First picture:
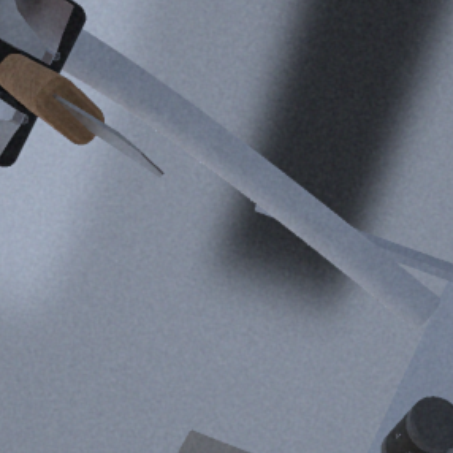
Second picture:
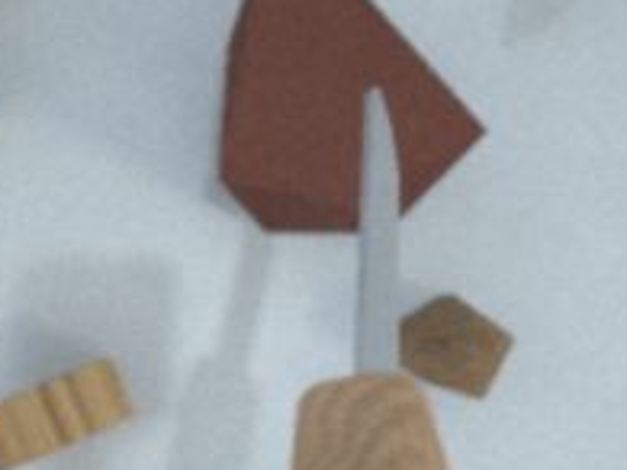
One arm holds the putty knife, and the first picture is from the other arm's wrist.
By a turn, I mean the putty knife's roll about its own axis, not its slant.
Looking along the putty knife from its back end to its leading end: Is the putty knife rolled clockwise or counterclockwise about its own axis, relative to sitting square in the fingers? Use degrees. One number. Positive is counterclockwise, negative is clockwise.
15
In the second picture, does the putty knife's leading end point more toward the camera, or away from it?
Away
